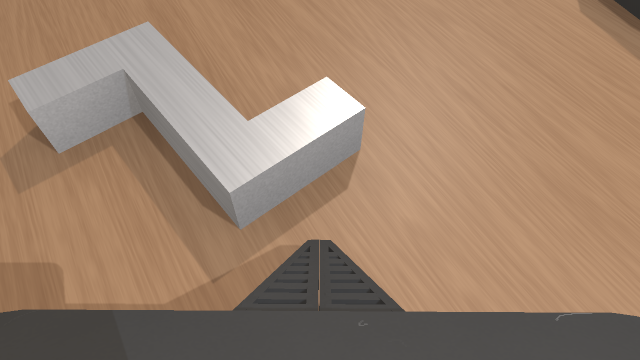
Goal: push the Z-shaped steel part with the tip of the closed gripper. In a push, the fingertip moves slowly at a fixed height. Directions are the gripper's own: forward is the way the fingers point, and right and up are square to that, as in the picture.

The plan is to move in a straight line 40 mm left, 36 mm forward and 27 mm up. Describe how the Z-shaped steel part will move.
It slides along with almost no turn.

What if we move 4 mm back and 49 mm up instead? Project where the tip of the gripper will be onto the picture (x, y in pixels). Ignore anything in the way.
[320, 123]

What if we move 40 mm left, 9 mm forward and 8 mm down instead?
[218, 257]
